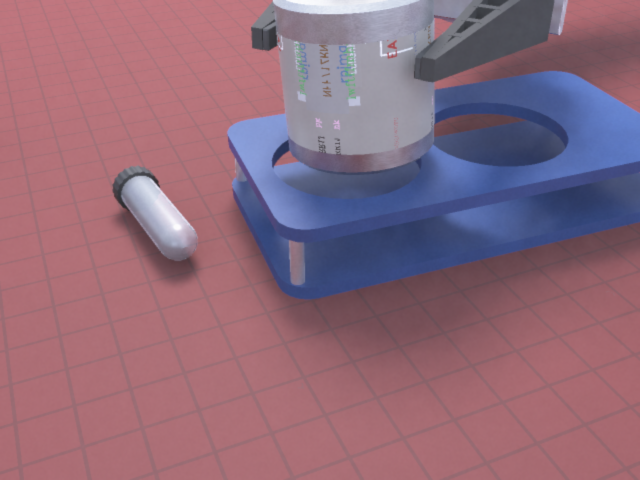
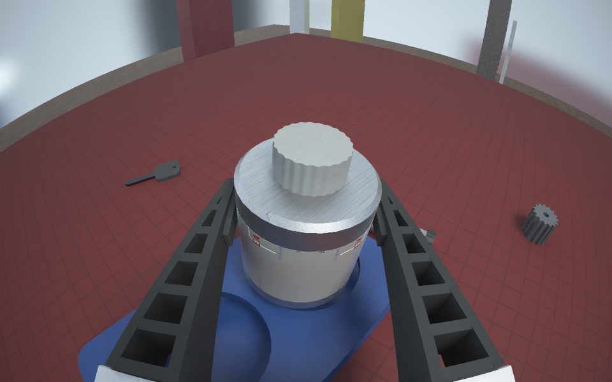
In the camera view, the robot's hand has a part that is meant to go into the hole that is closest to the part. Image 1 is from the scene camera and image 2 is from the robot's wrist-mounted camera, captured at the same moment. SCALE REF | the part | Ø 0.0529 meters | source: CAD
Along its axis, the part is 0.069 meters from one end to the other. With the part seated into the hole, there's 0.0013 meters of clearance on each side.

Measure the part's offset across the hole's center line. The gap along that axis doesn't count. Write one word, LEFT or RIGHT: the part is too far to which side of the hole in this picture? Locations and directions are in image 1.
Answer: RIGHT
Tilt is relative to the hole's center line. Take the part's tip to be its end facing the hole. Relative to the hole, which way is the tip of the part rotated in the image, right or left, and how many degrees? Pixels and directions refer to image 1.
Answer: Right, 4.2 degrees
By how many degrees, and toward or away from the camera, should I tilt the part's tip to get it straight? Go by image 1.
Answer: 3.7 degrees, away from the camera.
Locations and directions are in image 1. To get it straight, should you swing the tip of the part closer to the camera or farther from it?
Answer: farther
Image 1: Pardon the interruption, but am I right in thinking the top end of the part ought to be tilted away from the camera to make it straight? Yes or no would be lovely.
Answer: No
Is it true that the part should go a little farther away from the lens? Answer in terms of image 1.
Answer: No
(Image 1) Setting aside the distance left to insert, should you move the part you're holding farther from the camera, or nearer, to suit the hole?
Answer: Nearer
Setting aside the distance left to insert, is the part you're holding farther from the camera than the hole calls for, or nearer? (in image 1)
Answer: Farther
